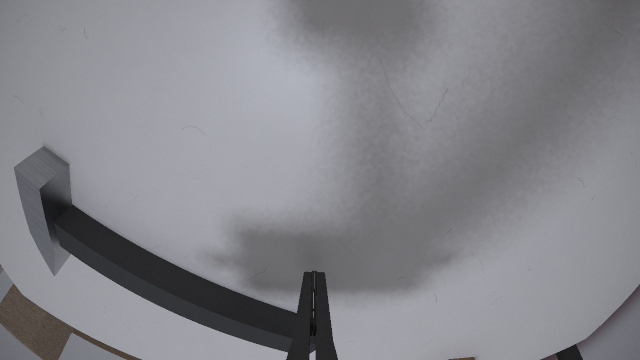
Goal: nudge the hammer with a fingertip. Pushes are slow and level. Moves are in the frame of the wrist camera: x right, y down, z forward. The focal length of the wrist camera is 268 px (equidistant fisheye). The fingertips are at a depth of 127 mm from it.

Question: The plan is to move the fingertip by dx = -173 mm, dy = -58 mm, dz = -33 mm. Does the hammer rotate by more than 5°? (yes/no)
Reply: yes
